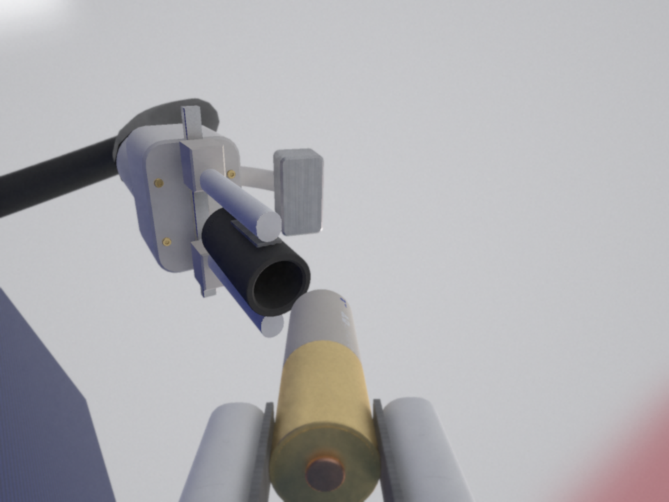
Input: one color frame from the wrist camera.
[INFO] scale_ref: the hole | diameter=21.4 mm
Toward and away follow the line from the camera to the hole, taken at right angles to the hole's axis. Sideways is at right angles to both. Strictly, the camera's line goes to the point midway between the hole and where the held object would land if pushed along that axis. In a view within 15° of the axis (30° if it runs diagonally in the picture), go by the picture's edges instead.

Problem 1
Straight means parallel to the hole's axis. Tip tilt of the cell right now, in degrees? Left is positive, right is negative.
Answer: -16°

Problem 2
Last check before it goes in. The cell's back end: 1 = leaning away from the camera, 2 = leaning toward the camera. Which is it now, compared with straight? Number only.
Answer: 2

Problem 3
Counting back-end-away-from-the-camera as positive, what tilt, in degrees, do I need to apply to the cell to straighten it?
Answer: 28 degrees

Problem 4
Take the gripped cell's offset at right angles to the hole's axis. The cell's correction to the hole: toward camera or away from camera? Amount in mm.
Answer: Away from camera, 4 mm.

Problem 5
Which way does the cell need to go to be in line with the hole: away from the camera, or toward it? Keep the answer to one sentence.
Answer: It needs to go away from the camera.
